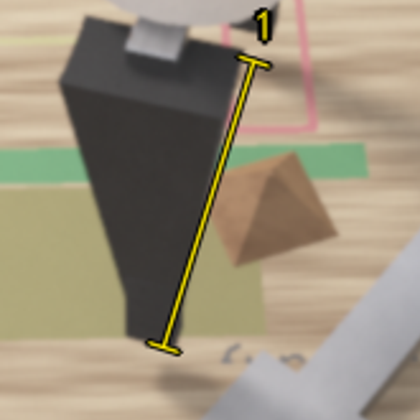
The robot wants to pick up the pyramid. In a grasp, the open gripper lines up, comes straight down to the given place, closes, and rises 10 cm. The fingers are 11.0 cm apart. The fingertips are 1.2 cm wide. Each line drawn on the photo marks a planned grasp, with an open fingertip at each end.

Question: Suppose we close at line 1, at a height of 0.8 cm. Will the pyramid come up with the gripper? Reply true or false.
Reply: false
